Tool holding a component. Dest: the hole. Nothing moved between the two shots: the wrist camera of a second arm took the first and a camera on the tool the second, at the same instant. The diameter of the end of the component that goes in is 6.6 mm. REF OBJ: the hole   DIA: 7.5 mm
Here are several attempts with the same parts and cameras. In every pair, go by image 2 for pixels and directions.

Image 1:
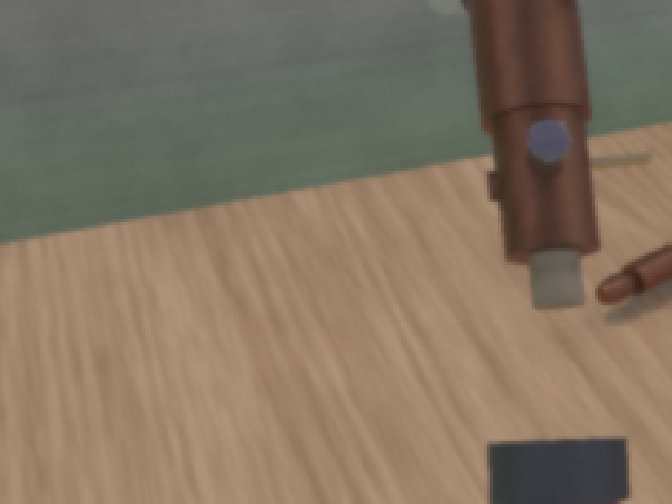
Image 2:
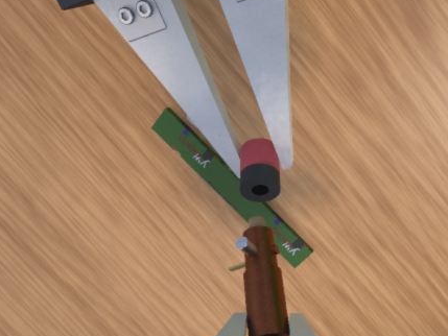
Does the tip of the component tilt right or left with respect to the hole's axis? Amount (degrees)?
5 degrees left

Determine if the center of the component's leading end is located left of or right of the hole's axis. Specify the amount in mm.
2 mm left
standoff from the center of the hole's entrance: 16 mm

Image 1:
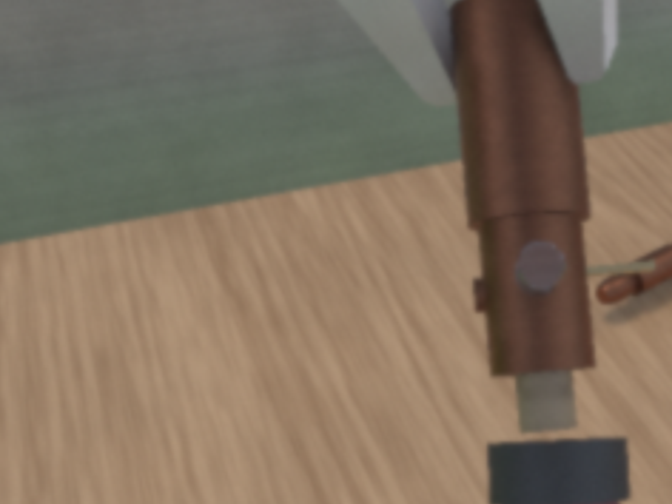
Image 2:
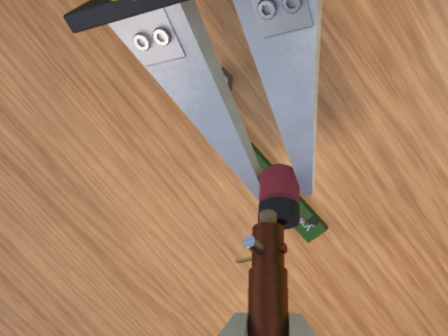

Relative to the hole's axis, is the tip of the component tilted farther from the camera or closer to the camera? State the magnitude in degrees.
3 degrees farther

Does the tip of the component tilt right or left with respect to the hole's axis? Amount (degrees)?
2 degrees left

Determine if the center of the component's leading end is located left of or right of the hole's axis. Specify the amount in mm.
4 mm left
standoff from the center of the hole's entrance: 1 mm
